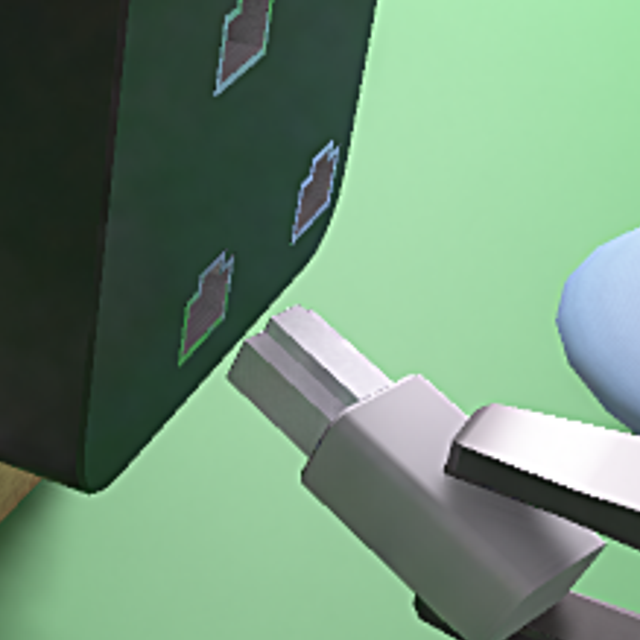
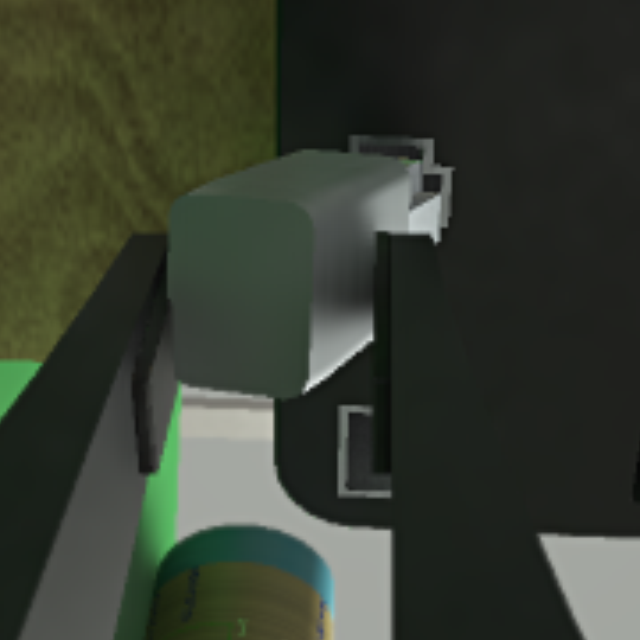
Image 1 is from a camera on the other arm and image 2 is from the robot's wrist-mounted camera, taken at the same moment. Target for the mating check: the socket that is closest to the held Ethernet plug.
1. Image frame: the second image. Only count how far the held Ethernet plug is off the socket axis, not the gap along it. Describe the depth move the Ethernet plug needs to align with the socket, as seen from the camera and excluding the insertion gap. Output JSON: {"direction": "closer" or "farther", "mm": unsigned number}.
{"direction": "farther", "mm": 2.8}
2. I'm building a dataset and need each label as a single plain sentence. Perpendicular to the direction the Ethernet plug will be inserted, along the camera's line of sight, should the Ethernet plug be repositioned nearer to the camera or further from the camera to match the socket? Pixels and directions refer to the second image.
It should be repositioned further from the camera.
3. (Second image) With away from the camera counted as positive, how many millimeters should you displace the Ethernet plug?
2.8 mm
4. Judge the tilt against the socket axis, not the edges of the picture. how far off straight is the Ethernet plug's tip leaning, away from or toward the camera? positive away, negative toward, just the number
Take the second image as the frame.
+20°
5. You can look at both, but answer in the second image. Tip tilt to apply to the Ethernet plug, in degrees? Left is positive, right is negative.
+16°
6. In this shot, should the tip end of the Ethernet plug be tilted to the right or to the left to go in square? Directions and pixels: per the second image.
It should be tilted to the left.
